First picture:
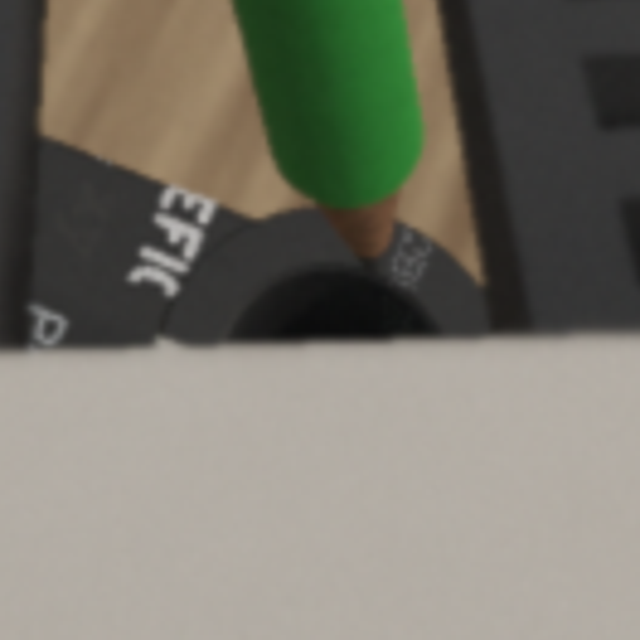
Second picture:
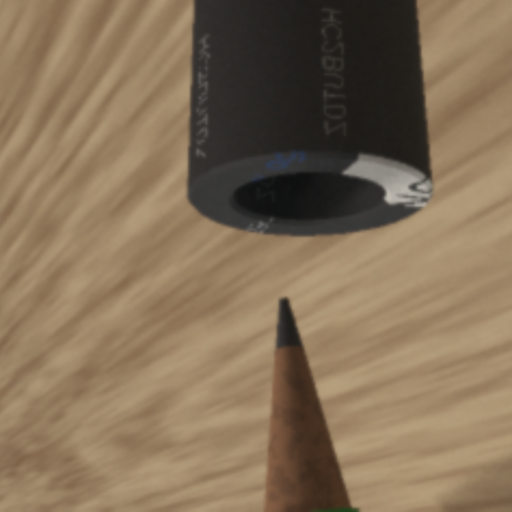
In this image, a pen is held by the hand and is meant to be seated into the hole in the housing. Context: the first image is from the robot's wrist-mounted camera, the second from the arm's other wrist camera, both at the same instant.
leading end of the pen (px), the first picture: (374, 268)
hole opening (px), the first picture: (332, 381)
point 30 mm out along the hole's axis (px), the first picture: (333, 175)
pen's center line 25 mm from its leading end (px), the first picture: (330, 62)
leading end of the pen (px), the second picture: (283, 298)
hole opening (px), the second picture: (309, 200)
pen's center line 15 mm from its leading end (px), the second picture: (304, 487)
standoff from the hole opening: 7 mm
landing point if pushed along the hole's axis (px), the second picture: (282, 215)
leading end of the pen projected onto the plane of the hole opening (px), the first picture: (372, 315)
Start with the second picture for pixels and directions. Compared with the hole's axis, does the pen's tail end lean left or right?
right
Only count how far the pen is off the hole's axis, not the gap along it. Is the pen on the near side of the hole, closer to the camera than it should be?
No
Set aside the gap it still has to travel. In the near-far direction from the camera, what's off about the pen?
It's too far from the camera.
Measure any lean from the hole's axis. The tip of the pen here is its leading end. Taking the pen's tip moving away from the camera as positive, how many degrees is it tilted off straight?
-3°
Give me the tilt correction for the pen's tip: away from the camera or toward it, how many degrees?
Away from the camera, 3°
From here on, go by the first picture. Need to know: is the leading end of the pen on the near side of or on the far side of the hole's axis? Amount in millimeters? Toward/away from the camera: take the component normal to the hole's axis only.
far side, 4 mm
